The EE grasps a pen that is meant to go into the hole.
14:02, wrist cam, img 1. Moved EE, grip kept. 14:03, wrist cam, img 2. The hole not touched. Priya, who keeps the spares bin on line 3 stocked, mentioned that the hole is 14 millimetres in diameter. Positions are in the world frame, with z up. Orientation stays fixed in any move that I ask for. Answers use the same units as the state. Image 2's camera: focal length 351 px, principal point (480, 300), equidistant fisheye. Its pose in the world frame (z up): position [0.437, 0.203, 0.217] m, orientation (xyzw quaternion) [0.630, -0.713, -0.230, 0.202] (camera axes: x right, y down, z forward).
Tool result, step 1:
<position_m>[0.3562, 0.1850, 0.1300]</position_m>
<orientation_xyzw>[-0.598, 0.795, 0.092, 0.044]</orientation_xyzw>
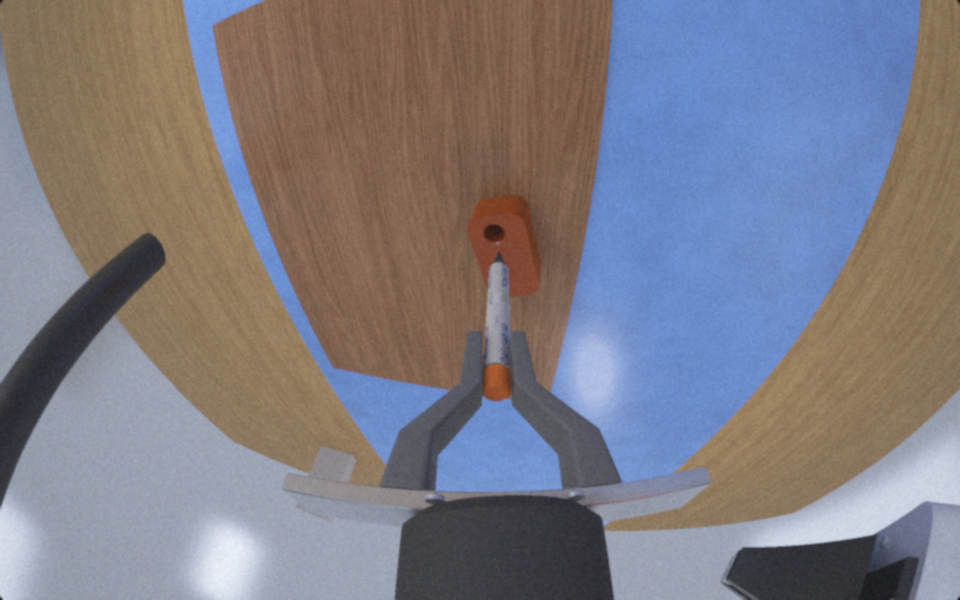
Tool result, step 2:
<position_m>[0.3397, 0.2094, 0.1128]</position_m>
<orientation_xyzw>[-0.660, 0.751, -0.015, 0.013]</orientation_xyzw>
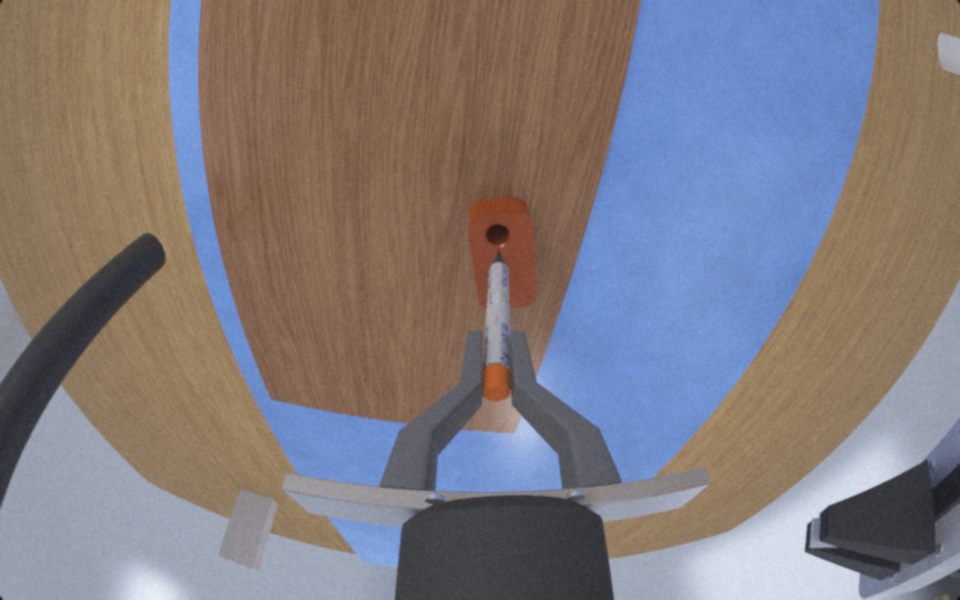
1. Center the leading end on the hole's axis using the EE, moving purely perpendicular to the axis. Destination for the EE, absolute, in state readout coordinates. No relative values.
[0.3490, 0.2091, 0.1128]
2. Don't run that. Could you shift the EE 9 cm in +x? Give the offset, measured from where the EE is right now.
[0.0900, 0.0000, 0.0000]
